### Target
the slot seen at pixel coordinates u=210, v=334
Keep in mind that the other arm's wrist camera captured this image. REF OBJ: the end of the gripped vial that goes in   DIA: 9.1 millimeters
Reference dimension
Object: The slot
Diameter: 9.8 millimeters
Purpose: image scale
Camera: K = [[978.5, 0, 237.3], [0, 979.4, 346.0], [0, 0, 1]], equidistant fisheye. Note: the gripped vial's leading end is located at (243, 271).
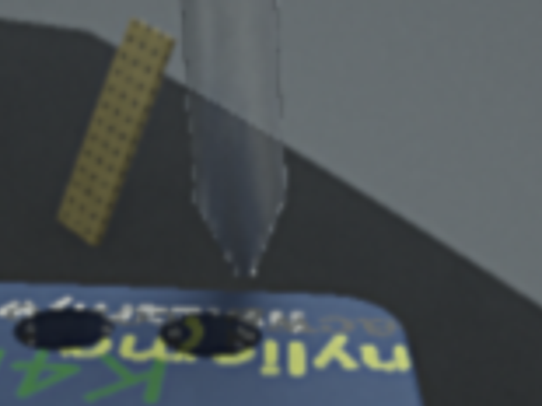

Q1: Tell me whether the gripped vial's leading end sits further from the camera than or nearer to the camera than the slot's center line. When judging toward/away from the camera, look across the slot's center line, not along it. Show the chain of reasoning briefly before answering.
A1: Tip at (243, 271), slot at (210, 334)
Gap along the axis ≈ 1.6 mm
Pushed straight in, it lands at (243, 285)
Its miss has a component of 49.4 px further from the camera
Scale that way ≈ 4.18 px/mm
Offset = 49.4 / 4.18 = 11.8 mm
Answer: further
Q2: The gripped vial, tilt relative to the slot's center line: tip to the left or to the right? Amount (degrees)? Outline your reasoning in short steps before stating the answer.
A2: Tip at (243, 271)
20 mm back along its center line: (233, 84)
If it were straight, that would be at (249, 81)
The difference has a component of 15.8 px to the left
At about 10.37 px/mm, that's 15.8 / 10.37 = 1.5 mm
Its back end leans asin(1.5 / 20) = 4° that way, so its tip points to the right
Answer: right, 4°
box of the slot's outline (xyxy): [157, 312, 261, 358]
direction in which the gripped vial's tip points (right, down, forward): [0.05, 0.86, 0.50]
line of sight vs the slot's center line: 64°
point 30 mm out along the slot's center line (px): (215, 10)
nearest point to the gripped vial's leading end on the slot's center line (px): (210, 319)
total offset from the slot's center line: 12.2 mm
